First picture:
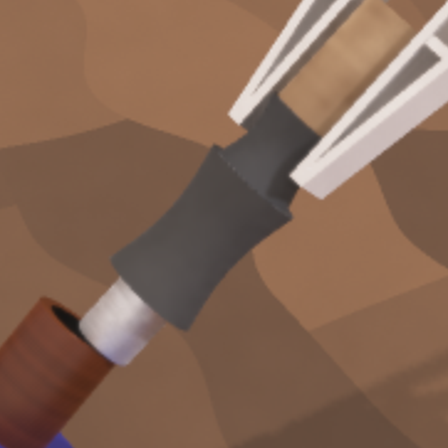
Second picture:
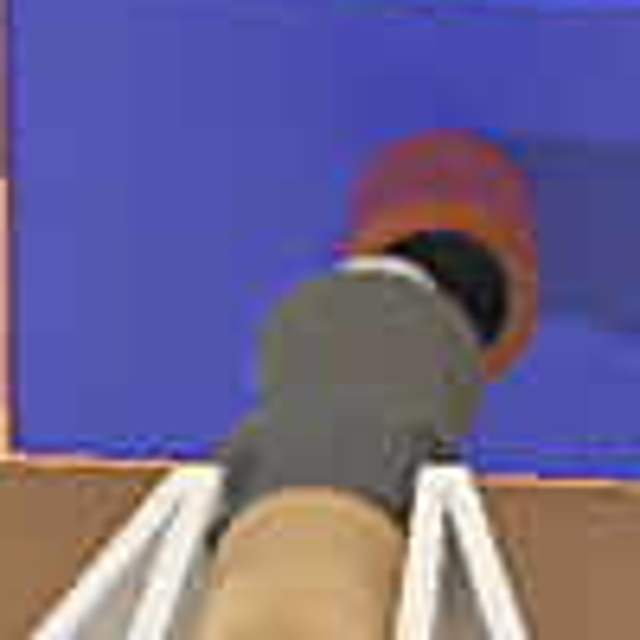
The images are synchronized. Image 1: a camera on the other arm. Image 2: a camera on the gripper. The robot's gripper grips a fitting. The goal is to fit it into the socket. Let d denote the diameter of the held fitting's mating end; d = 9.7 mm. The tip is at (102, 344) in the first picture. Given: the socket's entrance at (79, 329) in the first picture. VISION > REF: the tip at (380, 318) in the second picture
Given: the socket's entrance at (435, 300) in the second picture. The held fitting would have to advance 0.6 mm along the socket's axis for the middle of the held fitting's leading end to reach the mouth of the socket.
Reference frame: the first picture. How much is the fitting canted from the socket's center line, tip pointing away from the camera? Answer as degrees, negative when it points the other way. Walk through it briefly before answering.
If it were straight, the fitting would be seen about 78° from end-on
It's seen about 77° from end-on
Its tail end leans 78 - 77 = 1° nearer to the camera, so its tip points further from the camera
Final answer: +1

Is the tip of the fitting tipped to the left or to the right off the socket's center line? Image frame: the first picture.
Left

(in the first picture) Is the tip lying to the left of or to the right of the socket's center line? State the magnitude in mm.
Right, 4.1 mm

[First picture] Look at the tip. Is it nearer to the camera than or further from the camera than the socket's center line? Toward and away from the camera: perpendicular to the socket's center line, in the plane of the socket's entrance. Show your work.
The first picture: tip at (102, 344), socket at (79, 329)
The second picture: tip at (380, 318), socket at (435, 300)
Let g be the gap along the axis, d the offset away from the first picture's camera, and s the offset to the right in the first picture
s ≈ 4.1 mm
In the first picture it looks 0.4 mm out along the axis: 0.98 g + 0.2 d = 0.4
In the second picture it looks 1.4 mm out along the axis: 0.33 g + 0.8 d + 0.5 s = 1.4
Solving: g = 0.6 mm, d = -1.1 mm
Final answer: Nearer
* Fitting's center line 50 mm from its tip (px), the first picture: (332, 95)
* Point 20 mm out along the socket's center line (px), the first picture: (163, 227)
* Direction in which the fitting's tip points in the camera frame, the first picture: [-0.65, 0.72, 0.25]
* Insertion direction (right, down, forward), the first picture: [-0.62, 0.75, 0.22]
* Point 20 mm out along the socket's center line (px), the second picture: (434, 398)
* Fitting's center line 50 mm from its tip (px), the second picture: (304, 623)
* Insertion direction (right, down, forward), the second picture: [-0.08, -0.36, 0.93]
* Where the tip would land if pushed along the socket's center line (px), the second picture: (381, 315)
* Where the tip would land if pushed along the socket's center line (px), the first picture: (99, 347)
